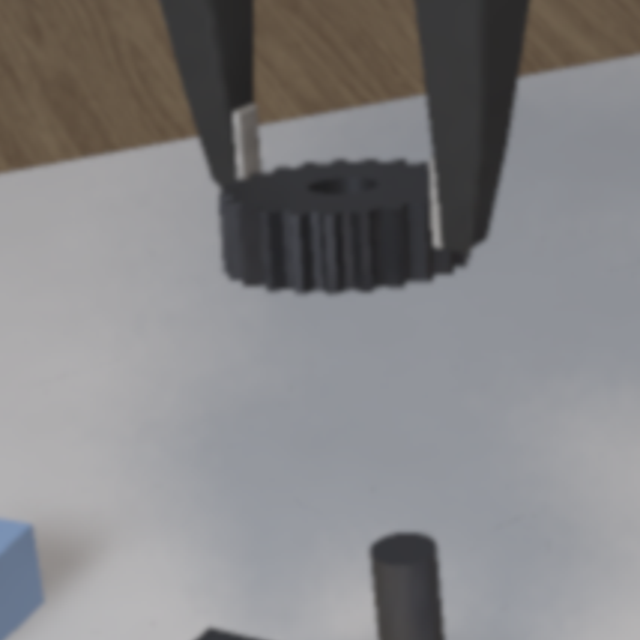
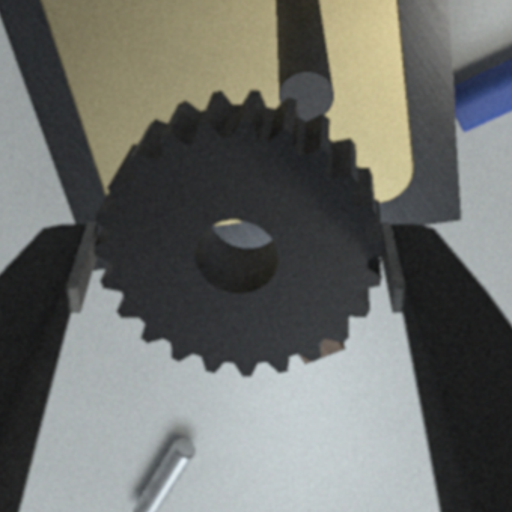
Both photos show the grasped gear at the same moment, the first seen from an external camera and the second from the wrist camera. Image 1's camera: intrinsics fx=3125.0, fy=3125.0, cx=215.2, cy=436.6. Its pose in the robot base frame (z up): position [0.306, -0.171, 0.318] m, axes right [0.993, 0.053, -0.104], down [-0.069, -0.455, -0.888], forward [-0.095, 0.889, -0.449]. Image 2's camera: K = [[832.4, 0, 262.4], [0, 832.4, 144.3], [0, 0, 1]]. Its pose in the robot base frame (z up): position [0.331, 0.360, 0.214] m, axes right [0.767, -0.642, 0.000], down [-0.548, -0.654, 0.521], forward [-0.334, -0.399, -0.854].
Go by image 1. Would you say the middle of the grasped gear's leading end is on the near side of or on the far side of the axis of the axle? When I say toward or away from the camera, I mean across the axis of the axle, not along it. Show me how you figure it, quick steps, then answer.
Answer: Image 1: leading end at (346, 262), axle at (403, 548)
Image 2: leading end at (246, 214), axle at (306, 97)
Let g be the gap along the axis, d the offset away from image 1's camera, and s the offset to the right in image 1
s ≈ -5.1 mm
In image 1 it looks 47.9 mm out along the axis: 0.87 g + 0.49 d = 47.9
In image 2 it looks 17.2 mm out along the axis: 0.47 g - 0.71 d - 0.52 s = 17.2
Solving: g = 48.5 mm, d = 11.6 mm
Answer: far side
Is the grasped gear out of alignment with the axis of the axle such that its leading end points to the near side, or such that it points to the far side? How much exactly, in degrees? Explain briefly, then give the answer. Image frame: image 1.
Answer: Leading end at (346, 262)
10 mm back along its center line: (343, 203)
If it were straight, that would be at (341, 207)
The difference has a component of 3.9 px to the far side
At about 2.35 px/mm, that's 3.9 / 2.35 = 1.7 mm
Its tail end leans asin(1.7 / 10) = 10° that way, so its leading end points to the near side
Answer: 10 degrees to the near side
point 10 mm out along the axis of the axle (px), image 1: (398, 496)
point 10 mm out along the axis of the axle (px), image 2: (308, 121)
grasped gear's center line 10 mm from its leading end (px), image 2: (239, 246)
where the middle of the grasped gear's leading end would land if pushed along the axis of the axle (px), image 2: (250, 74)
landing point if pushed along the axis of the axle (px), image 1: (370, 518)
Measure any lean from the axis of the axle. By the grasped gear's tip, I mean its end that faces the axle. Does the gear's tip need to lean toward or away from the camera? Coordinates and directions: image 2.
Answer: It needs to lean toward the camera.
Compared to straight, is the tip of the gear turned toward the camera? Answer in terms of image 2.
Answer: No
